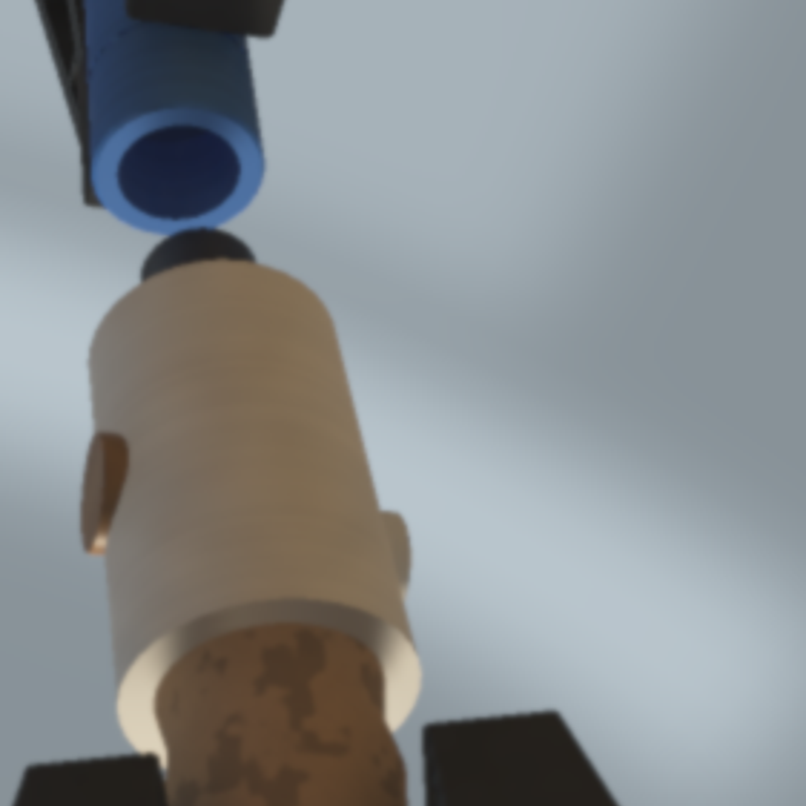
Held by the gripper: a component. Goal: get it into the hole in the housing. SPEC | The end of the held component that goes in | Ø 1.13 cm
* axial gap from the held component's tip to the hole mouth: 11 mm
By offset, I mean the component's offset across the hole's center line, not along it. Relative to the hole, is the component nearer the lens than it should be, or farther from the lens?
Farther
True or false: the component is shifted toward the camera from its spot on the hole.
False
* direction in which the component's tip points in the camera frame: [-0.08, -0.69, 0.72]
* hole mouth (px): (178, 173)
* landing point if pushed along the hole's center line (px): (190, 195)
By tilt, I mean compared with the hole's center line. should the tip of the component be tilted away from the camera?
no
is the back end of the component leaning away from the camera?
no
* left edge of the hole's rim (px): (117, 180)
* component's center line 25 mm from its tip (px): (229, 458)
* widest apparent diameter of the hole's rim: 124 px
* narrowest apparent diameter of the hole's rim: 94 px
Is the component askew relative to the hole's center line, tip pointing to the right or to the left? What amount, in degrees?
2° left
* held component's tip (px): (198, 272)
